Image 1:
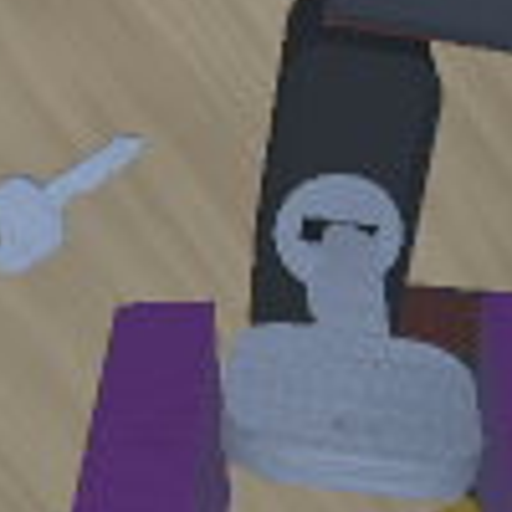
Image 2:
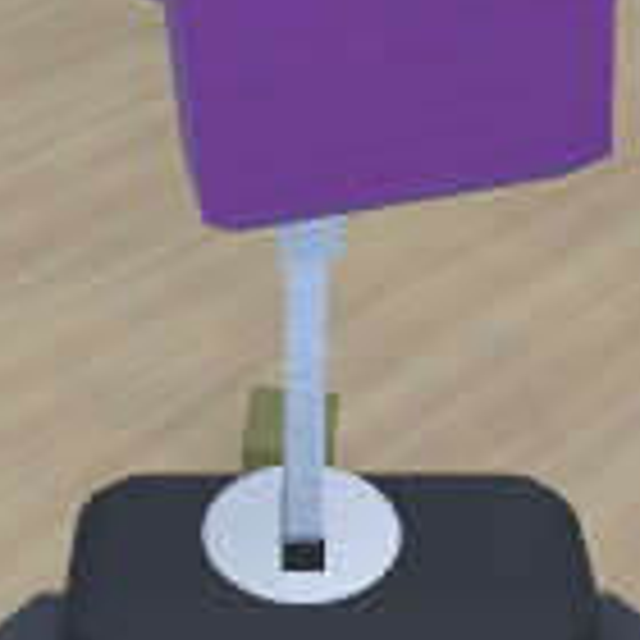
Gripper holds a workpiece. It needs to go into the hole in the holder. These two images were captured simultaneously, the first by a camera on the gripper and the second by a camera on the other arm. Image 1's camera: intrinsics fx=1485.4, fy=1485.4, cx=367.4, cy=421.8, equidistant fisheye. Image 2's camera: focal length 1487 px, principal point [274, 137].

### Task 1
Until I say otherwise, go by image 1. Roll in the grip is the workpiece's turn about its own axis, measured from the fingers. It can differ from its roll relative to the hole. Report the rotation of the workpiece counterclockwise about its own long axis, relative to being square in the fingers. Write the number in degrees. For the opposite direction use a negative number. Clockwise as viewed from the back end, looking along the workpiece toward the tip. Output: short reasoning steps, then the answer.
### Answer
Across its tip, its midline runs from [329, 232] to [350, 235]
Square in the fingers, that would run from [328, 234] to [350, 233]
So it's rolled about 11° clockwise
So: -11
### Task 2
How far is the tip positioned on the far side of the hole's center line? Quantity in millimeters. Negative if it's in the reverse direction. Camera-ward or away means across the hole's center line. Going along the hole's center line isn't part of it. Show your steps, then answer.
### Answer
Image 1: tip at [339, 234], hole at [338, 233]
Image 2: tip at [302, 529], hole at [301, 530]
Let g be the gap along the axis, d the offset away from image 1's camera, and s the offset to the right in image 1
s ≈ 0.1 mm
In image 1 it looks 0.1 mm out along the axis: 0.39 g + 0.92 d = 0.1
In image 2 it looks 0.0 mm out along the axis: 0.73 g - 0.16 d - 0.66 s = 0.0
Solving: g = 0.1 mm, d = 0.1 mm
So: 0.1
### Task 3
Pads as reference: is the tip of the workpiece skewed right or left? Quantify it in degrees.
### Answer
Left, 1 deg
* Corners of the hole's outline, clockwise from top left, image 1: [303, 215], [378, 226], [373, 251], [299, 240]
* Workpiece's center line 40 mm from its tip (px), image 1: [351, 425]
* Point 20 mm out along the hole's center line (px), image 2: [304, 286]
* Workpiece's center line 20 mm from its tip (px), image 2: [305, 285]
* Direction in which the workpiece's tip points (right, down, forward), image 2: [0.00, 0.88, 0.47]
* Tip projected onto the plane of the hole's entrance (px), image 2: [302, 531]
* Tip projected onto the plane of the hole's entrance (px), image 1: [339, 233]
